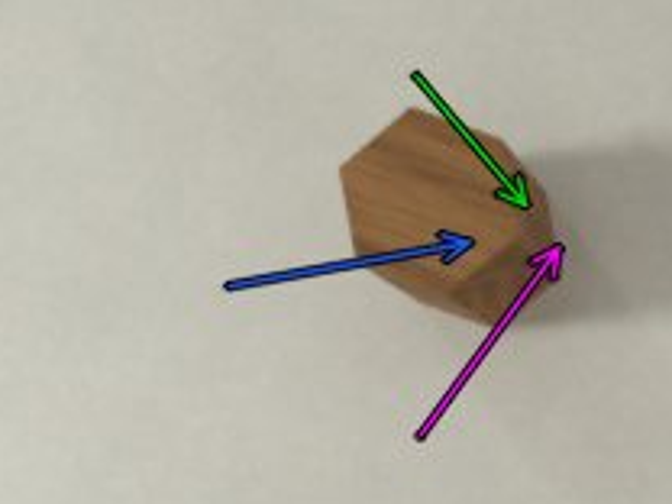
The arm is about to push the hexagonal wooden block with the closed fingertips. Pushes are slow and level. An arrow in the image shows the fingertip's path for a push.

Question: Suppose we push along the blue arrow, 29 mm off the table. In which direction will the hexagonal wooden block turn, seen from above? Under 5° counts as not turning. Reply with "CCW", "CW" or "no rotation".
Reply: CCW
